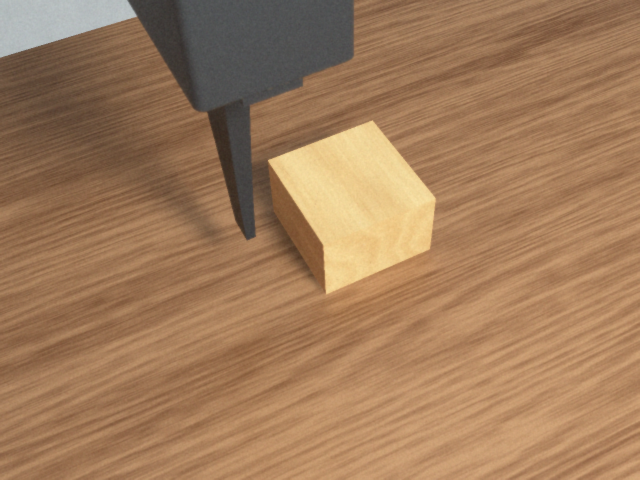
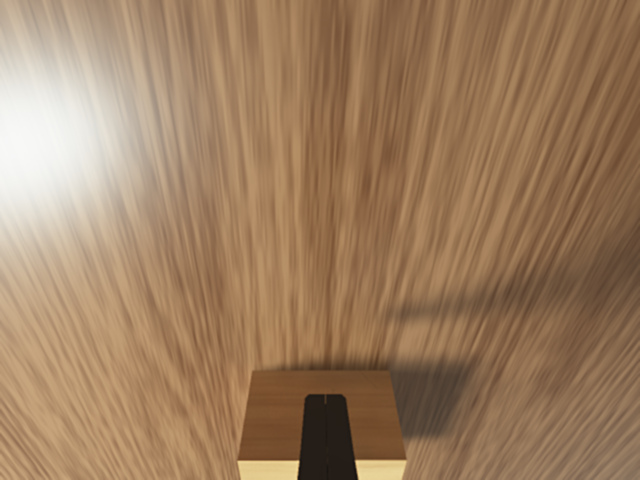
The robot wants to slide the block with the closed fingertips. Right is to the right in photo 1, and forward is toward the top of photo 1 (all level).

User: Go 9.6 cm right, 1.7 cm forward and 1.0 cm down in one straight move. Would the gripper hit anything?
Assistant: Yes.
